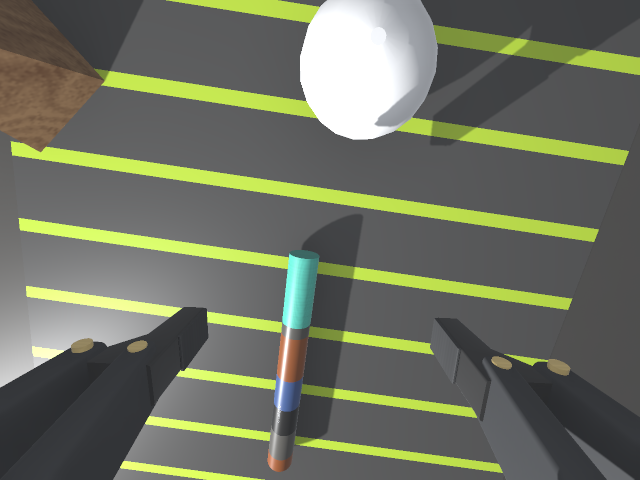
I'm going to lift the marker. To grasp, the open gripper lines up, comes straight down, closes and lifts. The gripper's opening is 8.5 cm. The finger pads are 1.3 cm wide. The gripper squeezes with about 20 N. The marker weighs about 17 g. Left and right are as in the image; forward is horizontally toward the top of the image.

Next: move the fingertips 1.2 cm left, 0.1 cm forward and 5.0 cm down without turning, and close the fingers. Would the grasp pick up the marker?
Yes.

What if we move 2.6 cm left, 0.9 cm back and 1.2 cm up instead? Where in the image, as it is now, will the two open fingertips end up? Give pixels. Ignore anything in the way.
[120, 364] and [365, 375]

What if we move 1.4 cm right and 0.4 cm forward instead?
[244, 313] and [470, 323]

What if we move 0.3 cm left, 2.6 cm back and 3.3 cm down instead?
[233, 335] and [397, 342]

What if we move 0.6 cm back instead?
[209, 337] and [430, 347]
